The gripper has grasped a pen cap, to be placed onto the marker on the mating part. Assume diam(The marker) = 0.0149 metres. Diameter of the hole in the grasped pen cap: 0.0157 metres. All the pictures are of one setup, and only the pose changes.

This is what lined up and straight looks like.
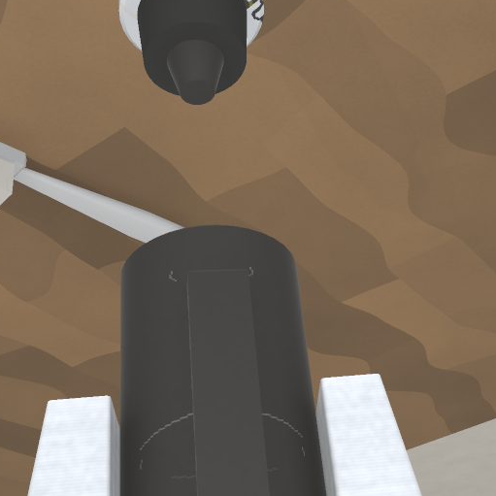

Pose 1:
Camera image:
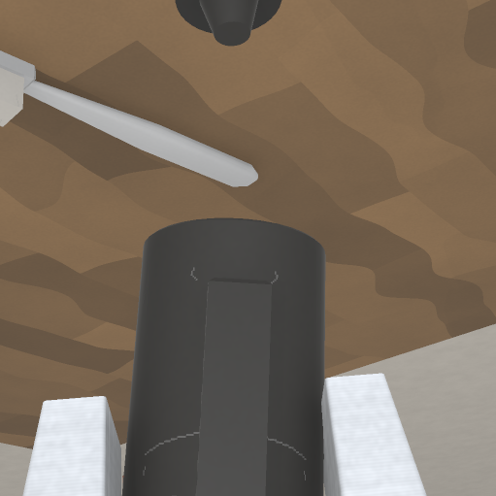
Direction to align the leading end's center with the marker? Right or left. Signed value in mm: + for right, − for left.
2
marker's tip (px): (232, 34)

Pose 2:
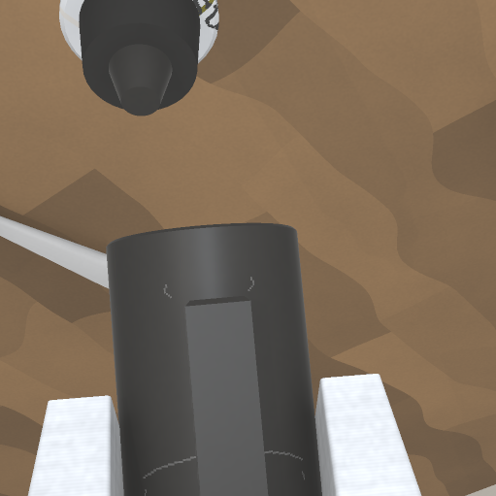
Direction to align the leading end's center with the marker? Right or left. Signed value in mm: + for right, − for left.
-6
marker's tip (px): (140, 101)

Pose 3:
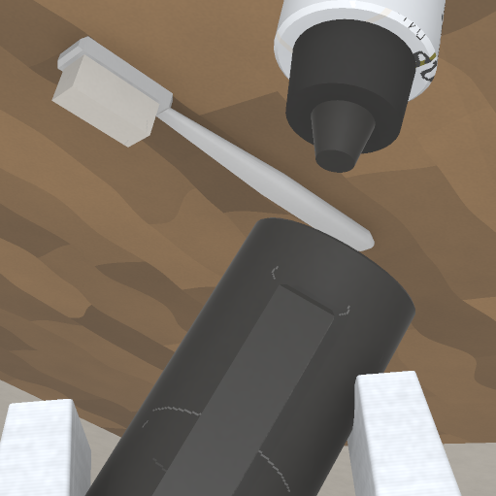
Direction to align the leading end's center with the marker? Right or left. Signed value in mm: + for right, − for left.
-2
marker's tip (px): (335, 161)

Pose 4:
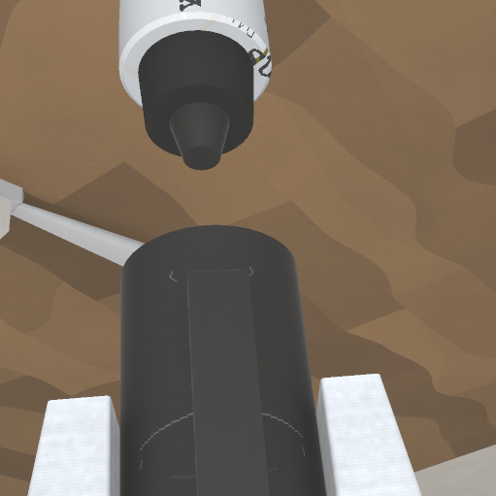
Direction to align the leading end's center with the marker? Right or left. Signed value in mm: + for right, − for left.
0
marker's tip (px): (201, 158)
